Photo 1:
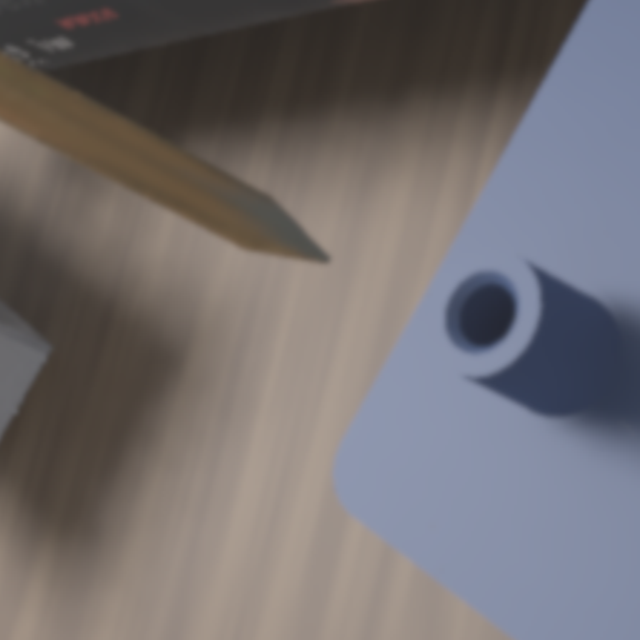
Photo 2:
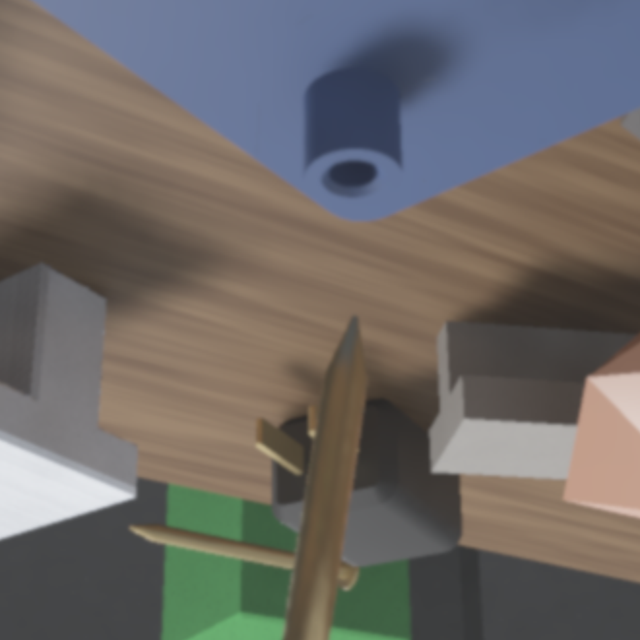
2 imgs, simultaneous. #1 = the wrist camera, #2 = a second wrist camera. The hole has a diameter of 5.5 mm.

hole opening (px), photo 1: (481, 311)
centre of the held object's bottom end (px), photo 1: (327, 260)
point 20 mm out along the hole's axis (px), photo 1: (317, 226)
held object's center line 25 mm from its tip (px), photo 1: (70, 123)
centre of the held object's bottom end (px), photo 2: (355, 316)
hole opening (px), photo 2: (353, 179)
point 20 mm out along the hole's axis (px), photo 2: (356, 340)
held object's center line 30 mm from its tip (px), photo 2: (313, 590)
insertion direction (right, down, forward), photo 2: [-0.01, -0.92, 0.40]
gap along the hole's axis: 0.0157 m
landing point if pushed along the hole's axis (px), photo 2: (352, 192)
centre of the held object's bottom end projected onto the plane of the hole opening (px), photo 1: (454, 325)
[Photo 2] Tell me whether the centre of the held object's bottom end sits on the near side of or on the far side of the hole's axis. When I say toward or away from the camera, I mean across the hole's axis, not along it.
far side
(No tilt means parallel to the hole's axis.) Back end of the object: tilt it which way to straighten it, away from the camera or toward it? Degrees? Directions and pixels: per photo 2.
Toward the camera, 7°
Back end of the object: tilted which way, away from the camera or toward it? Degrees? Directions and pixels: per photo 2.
Away from the camera, 7°
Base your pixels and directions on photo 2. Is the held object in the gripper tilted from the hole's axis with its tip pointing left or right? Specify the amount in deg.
right, 9°
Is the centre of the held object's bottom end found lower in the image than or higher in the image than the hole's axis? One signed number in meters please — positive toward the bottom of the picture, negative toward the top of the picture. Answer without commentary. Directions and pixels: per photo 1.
0.0020
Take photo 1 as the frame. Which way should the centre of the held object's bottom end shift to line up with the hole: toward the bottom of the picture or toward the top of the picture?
up
